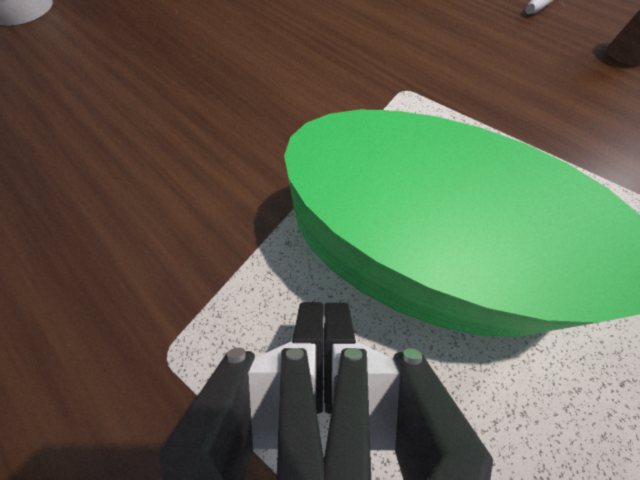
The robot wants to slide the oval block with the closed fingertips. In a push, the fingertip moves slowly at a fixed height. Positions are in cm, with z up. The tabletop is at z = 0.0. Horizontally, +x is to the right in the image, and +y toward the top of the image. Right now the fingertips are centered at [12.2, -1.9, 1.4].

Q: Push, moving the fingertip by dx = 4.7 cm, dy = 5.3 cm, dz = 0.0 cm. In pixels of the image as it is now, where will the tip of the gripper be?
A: [424, 214]

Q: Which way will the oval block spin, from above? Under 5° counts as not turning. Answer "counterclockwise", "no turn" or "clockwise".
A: clockwise
